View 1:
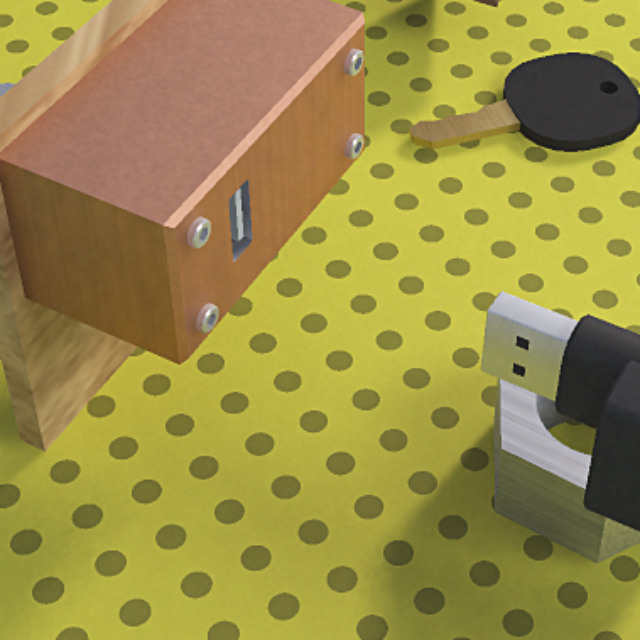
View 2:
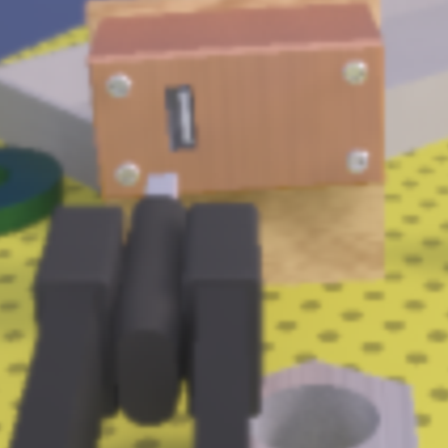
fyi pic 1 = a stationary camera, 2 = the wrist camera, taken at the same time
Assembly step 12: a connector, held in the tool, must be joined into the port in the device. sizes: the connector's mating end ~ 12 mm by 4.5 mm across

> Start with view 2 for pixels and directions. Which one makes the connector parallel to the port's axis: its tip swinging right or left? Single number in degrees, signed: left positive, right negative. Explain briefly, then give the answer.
Tip at x=163, y=209
50 mm back along its center line: x=147, y=378
If it were straight, that would be at x=146, y=377
The difference has a component of 0.3 px right
At about 8.33 px/mm, that's 0.3 / 8.33 = 0.0 mm
Its back end leans asin(0.0 / 50) = 0° that way
=> 0
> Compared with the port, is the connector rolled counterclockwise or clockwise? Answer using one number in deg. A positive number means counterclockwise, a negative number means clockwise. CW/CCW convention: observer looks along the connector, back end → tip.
-3
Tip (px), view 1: x=490, y=330
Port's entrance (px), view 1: x=240, y=220
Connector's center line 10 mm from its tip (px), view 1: x=556, y=357
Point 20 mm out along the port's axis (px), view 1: x=362, y=269
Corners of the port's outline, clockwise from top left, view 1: x=248, y=177, x=252, y=240, x=233, y=263, x=228, y=199
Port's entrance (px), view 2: x=180, y=118
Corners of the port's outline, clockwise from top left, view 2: x=163, y=86, x=192, y=84, x=197, y=149, x=169, y=151
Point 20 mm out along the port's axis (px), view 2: x=177, y=158
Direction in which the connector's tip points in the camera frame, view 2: [0.00, -0.47, 0.88]
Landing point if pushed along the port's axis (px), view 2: x=173, y=120
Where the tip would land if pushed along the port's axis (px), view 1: x=235, y=228
